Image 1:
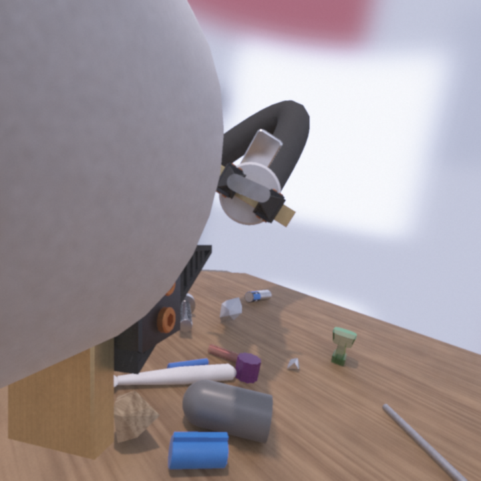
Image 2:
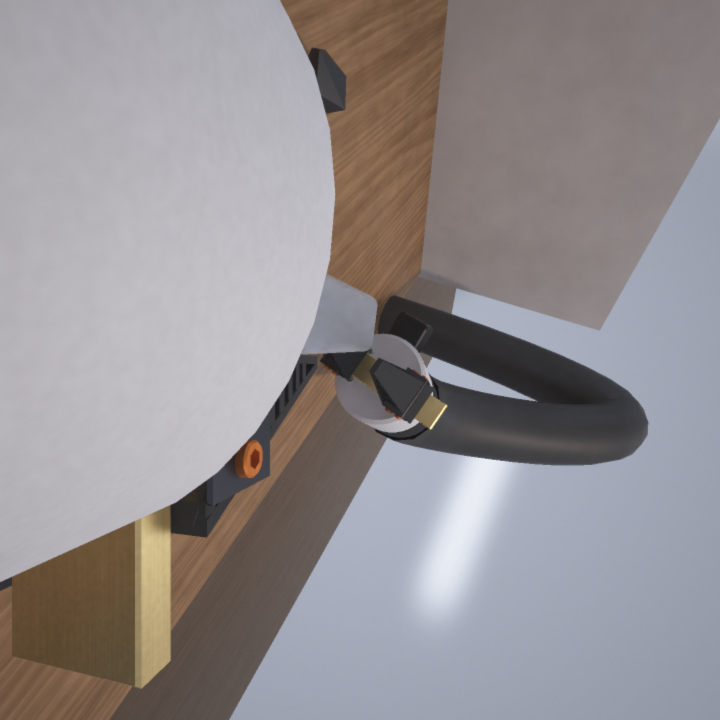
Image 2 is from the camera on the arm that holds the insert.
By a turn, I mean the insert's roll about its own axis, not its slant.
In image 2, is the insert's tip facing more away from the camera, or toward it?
Away
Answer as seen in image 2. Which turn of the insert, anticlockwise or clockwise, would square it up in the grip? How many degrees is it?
Anticlockwise, 7.9°
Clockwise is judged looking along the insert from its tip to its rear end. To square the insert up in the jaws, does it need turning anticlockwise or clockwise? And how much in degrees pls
Clockwise, 7.9°
